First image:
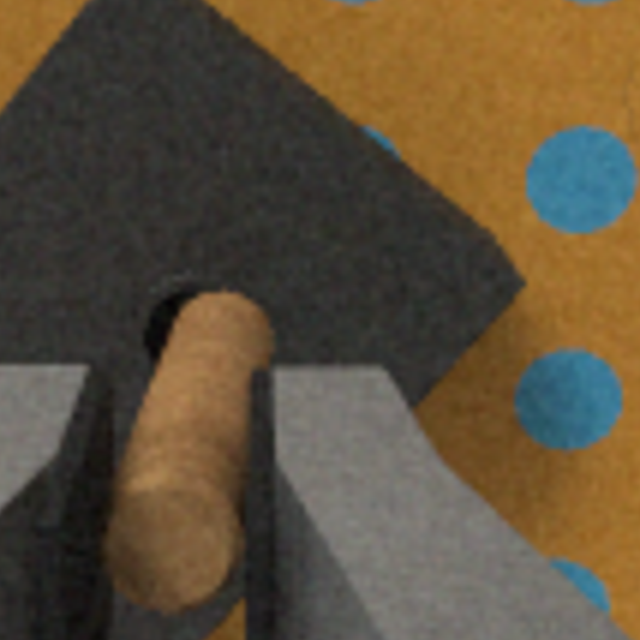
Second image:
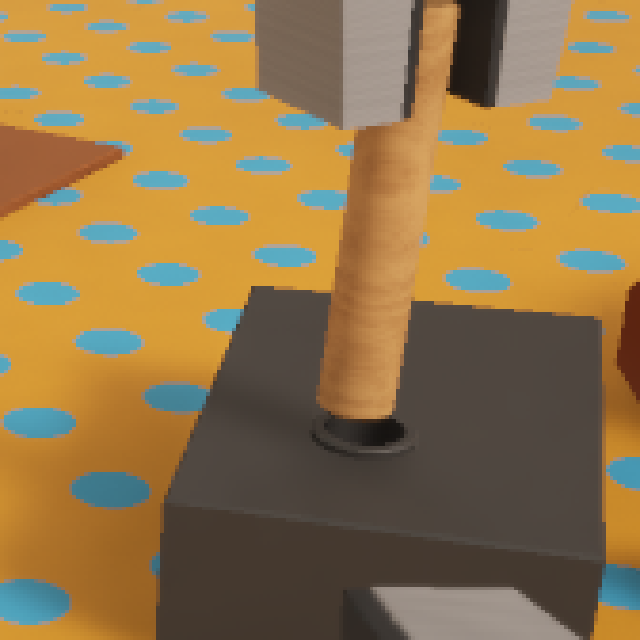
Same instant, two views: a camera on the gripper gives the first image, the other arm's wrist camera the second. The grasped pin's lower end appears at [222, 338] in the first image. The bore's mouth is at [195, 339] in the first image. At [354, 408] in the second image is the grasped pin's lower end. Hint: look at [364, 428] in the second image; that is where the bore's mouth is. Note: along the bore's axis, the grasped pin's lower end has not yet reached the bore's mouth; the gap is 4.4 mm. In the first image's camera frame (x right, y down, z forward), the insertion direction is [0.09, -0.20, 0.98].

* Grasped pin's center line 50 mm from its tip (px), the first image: [179, 503]
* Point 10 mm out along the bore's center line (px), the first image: [191, 365]
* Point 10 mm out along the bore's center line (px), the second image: [371, 364]
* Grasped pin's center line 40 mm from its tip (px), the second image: [396, 137]
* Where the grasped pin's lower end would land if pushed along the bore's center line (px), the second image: [351, 435]
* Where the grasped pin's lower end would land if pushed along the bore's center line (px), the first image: [223, 327]
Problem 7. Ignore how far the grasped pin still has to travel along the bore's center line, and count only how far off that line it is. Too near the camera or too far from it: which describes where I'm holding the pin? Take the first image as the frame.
Too near the camera.
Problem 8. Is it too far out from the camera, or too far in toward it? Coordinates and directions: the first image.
Too far in toward the camera, 2 mm.
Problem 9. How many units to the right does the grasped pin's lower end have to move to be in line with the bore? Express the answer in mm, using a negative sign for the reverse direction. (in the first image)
-3
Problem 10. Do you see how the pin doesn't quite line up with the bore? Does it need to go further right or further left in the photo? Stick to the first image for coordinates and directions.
It needs to go further left.
